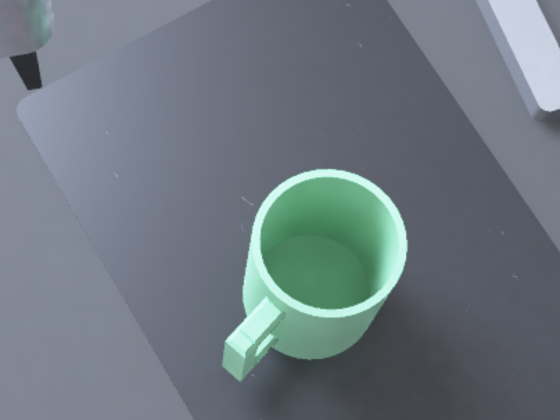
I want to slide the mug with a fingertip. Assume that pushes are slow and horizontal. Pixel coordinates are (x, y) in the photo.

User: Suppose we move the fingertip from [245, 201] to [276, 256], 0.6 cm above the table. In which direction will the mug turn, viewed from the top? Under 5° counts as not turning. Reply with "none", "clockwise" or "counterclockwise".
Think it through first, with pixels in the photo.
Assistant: In the photo, it goes mostly down.
The center of mass is at [308, 282]. Projected to the push's height, it's at [302, 300].
The push's line passes through the center of mass.
Pushing down, through the center of mass, slides it with almost no turn.
Answer: none
